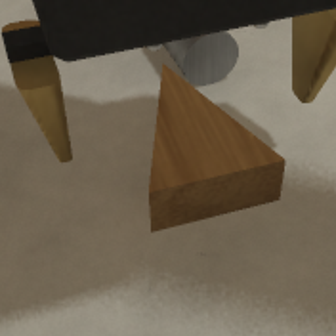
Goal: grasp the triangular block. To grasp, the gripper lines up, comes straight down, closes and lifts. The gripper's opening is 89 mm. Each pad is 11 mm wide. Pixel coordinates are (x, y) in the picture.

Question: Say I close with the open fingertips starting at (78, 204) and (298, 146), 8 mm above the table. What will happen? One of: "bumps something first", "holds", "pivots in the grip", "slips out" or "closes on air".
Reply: holds
